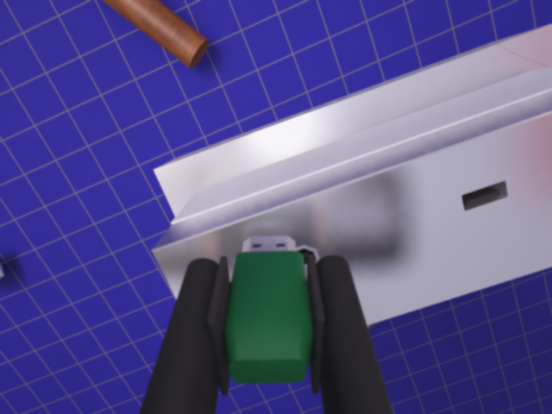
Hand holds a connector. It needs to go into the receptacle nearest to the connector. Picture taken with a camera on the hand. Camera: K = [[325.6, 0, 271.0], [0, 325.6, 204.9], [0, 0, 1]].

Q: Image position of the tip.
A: (269,242)
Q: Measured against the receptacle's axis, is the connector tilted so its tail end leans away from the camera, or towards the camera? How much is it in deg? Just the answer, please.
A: Away, 15 deg
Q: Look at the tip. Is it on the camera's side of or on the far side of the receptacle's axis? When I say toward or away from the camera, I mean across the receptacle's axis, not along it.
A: Camera's side
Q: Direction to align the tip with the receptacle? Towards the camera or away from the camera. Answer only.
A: Away
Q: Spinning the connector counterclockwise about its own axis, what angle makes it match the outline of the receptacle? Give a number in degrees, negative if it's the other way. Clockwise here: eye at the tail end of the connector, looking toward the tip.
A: +18
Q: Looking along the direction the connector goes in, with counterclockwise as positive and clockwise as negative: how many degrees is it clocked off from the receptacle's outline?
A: -18°
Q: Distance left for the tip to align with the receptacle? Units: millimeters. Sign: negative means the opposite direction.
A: -5
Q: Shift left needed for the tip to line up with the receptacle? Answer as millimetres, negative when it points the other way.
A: -5
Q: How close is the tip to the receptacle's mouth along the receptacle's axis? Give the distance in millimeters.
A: 4 mm
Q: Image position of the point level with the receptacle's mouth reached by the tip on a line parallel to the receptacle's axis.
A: (268,237)
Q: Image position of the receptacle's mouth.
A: (290,261)
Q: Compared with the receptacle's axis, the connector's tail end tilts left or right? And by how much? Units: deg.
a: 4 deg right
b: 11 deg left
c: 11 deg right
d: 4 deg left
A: d
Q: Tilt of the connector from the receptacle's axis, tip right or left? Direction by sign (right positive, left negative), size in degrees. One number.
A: +4
